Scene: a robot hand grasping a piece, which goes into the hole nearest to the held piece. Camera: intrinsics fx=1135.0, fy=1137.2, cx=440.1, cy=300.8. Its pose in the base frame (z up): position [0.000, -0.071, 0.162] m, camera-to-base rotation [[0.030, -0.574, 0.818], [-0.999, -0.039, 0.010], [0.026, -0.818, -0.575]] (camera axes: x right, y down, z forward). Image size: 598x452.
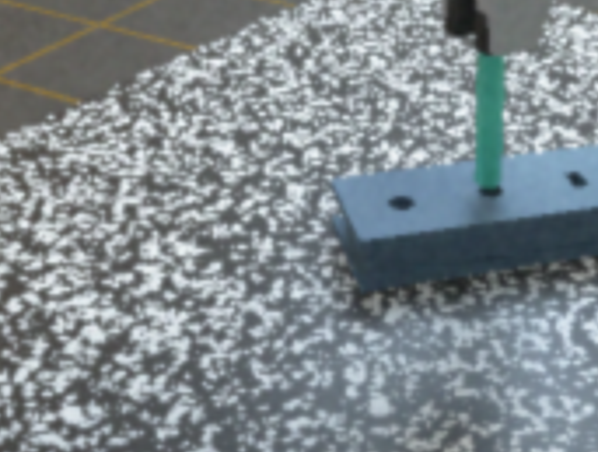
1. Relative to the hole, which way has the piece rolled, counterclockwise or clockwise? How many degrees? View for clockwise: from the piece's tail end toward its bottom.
Hard to tell from this view: probably between 22 degrees clockwise and 38 degrees counterclockwise. A closer look or another angle would help.
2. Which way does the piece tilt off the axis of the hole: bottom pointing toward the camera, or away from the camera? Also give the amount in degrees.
away, 4 degrees
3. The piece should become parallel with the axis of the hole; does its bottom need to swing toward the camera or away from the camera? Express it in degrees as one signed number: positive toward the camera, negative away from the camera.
4
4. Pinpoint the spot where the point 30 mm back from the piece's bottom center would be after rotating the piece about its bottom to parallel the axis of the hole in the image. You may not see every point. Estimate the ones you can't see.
(494, 72)
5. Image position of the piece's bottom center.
(488, 181)
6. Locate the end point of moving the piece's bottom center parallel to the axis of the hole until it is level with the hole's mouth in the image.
(487, 191)
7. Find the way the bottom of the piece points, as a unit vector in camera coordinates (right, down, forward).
[0.00, 0.78, 0.63]
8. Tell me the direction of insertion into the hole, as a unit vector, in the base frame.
[0.00, 0.00, -1.00]
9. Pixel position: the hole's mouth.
(491, 191)
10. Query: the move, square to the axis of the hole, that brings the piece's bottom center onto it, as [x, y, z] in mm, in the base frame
[0.3, -0.9, 0.0]
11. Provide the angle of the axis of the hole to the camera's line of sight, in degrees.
61 degrees
